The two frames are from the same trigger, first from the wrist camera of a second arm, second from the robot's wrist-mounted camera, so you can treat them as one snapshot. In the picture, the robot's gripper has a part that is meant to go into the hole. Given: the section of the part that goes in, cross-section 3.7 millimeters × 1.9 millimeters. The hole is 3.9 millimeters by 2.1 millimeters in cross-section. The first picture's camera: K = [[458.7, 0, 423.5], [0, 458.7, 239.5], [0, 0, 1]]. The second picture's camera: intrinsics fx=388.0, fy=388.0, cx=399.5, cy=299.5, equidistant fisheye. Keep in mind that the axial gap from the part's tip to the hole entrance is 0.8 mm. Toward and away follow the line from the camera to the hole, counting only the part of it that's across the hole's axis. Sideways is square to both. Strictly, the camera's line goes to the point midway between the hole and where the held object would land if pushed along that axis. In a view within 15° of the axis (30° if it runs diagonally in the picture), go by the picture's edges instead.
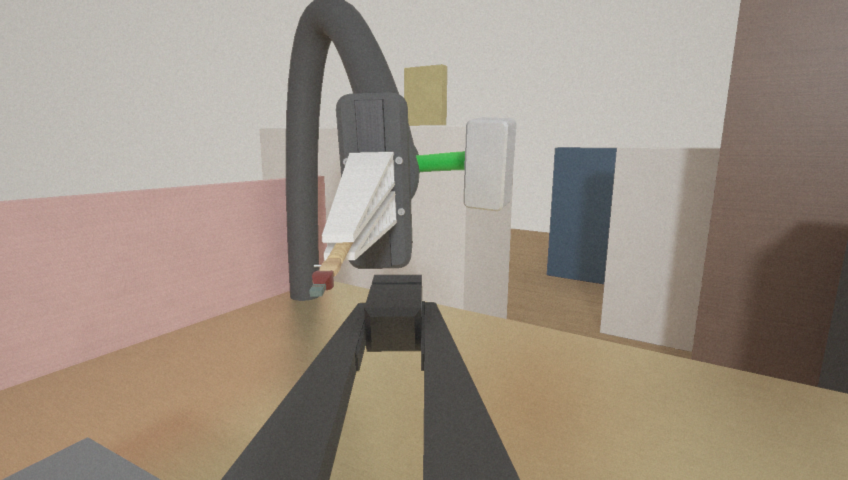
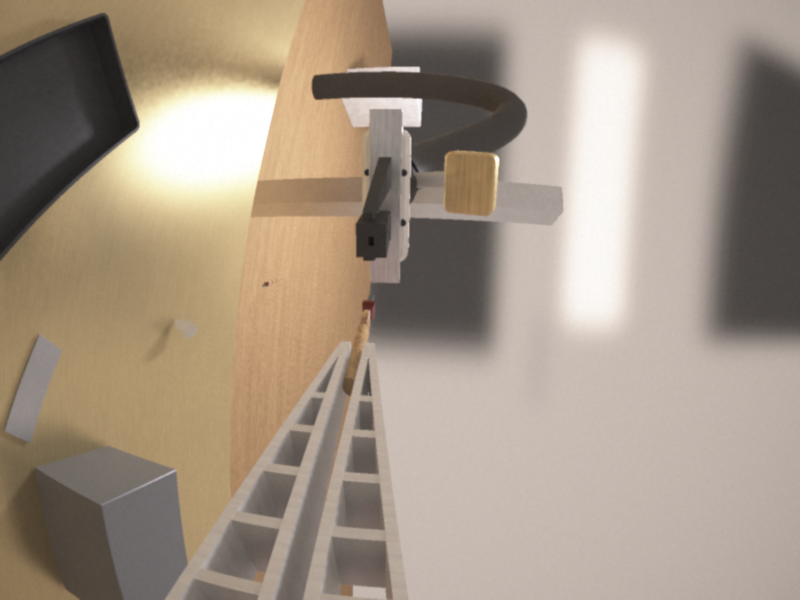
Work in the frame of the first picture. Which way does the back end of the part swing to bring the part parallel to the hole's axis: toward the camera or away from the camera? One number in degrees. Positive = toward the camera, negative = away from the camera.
0

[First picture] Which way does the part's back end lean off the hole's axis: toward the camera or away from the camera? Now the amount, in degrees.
0°

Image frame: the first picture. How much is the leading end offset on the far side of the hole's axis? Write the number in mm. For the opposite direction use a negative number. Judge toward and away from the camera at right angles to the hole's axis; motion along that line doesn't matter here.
9.1

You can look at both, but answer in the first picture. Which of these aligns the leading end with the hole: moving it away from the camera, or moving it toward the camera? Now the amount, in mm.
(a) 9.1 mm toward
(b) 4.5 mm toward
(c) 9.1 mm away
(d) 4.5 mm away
a

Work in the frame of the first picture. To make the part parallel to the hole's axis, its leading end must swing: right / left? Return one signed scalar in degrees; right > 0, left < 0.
0

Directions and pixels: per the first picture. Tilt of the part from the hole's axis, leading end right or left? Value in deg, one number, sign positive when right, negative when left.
0
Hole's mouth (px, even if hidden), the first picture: (398, 293)
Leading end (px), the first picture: (315, 293)
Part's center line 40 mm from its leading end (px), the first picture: (340, 250)
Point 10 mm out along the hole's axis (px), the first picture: (400, 280)
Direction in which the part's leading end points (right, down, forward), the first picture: [-0.01, 0.30, -0.95]
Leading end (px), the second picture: (371, 298)
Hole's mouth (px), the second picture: (371, 241)
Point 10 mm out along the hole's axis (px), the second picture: (368, 248)
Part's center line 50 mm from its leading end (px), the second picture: (355, 365)
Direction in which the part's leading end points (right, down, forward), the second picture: [0.03, -0.41, 0.91]
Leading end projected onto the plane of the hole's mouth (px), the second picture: (371, 298)
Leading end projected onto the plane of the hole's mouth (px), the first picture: (315, 294)

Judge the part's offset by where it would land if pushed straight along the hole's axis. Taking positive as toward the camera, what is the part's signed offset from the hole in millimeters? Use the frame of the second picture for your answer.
-23.9 mm

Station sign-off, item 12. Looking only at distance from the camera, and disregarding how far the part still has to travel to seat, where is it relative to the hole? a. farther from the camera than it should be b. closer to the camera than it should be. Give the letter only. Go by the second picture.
a
